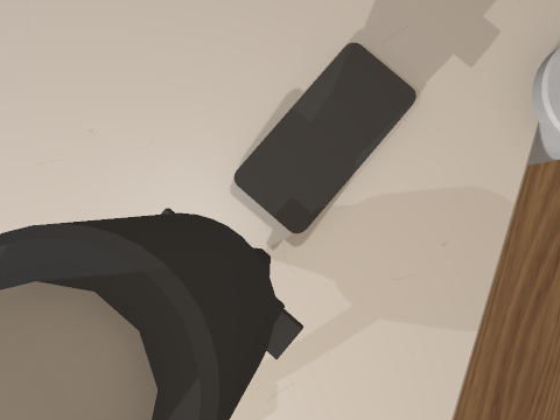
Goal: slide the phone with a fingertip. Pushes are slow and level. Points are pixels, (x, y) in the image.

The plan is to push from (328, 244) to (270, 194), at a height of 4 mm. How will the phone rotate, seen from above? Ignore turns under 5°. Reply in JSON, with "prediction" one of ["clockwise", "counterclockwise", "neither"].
{"prediction": "clockwise"}
